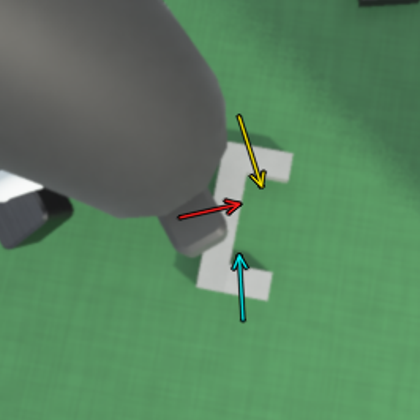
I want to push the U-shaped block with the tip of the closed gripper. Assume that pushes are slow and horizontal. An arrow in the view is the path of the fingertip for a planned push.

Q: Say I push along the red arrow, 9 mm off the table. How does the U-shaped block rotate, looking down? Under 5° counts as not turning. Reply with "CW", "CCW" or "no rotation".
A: CW
